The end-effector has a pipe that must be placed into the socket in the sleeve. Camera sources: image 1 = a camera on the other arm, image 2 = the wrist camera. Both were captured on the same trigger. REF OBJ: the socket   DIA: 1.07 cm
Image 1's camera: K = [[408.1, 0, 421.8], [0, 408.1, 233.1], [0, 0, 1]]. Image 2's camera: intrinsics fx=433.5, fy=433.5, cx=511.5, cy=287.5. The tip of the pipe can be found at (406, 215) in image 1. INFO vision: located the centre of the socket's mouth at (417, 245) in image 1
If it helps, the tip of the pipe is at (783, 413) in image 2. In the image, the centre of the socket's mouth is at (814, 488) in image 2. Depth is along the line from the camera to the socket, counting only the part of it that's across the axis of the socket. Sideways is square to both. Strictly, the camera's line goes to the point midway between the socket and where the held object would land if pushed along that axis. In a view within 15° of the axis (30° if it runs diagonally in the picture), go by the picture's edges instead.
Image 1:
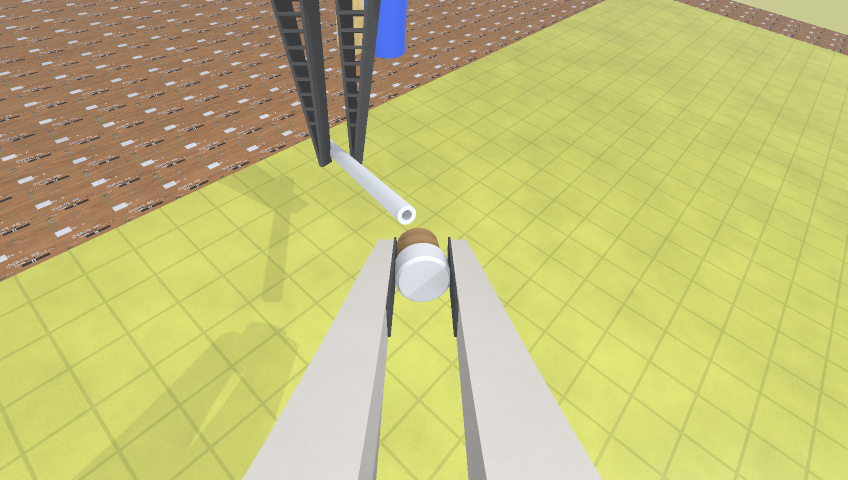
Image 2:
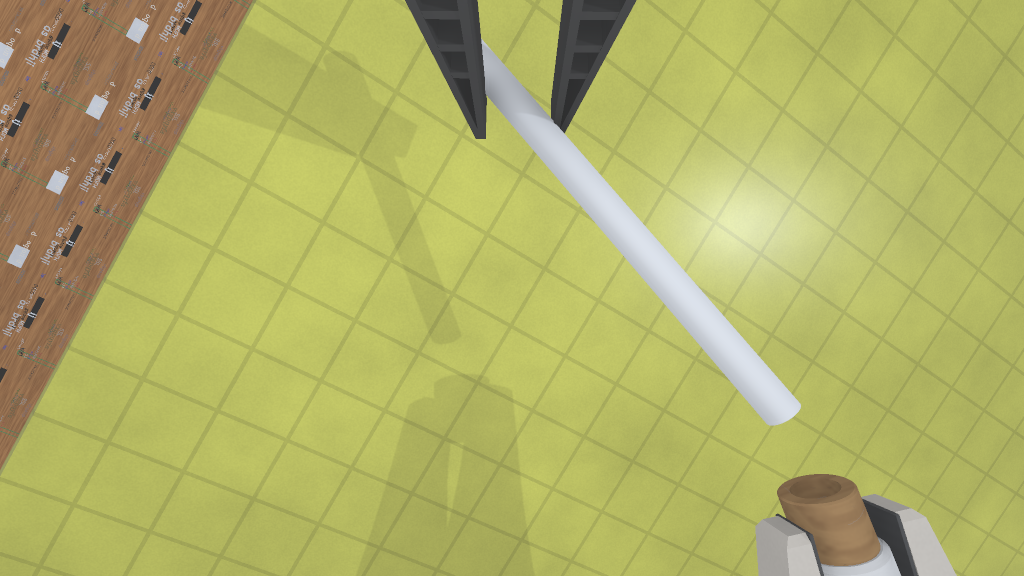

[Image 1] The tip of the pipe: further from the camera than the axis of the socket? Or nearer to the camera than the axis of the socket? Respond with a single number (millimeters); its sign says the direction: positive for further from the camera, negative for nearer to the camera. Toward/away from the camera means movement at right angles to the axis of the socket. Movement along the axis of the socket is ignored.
-4
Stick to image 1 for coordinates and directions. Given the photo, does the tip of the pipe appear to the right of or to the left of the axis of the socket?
left
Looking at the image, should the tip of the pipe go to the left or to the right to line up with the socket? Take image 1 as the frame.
right
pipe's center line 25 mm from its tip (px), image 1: (385, 196)
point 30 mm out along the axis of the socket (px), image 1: (411, 211)
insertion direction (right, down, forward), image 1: [0.11, 0.49, -0.86]
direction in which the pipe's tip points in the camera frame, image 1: [0.44, 0.40, -0.80]
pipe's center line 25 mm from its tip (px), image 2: (710, 329)
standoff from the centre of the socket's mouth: 20 mm
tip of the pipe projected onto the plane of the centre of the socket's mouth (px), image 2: (815, 497)
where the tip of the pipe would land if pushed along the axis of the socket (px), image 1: (410, 237)
